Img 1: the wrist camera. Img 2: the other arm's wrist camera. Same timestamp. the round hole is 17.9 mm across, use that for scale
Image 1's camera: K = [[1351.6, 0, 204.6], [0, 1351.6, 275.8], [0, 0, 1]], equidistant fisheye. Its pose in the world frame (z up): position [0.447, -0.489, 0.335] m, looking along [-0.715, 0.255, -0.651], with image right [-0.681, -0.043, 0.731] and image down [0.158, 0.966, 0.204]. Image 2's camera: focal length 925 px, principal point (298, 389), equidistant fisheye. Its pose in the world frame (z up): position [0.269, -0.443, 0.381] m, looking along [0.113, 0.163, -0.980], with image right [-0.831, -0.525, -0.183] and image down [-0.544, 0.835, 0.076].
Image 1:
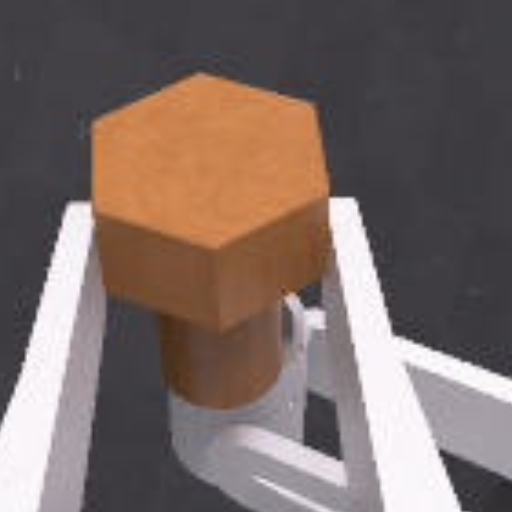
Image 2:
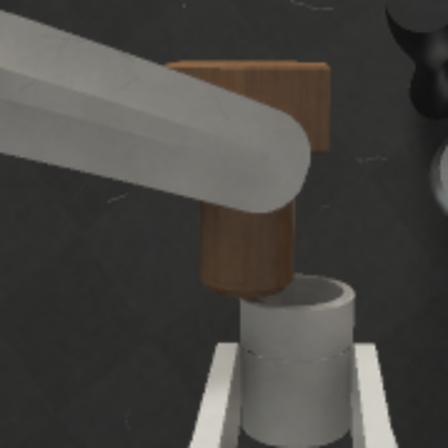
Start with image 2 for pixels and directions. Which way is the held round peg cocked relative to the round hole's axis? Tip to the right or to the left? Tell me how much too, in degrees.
1 degree left

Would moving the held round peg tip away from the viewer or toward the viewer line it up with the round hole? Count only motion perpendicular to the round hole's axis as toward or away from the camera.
away

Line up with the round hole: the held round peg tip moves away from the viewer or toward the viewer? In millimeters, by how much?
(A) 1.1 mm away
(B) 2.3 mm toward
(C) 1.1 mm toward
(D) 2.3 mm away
D

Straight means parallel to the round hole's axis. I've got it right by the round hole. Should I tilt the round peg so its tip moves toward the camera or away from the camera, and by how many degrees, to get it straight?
Tip away from the camera, 2°

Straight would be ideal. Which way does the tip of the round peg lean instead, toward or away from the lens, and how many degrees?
Toward the lens, 2°
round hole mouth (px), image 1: (235, 325)
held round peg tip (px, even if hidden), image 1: (222, 370)
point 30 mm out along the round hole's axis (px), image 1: (234, 182)
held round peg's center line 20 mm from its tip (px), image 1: (215, 276)
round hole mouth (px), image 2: (297, 290)
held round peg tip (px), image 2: (247, 288)
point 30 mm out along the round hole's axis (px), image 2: (298, 135)
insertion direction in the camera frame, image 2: [-0.01, 0.91, 0.41]
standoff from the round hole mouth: 1.2 mm
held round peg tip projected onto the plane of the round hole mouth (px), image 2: (247, 294)
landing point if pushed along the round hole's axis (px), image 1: (223, 375)
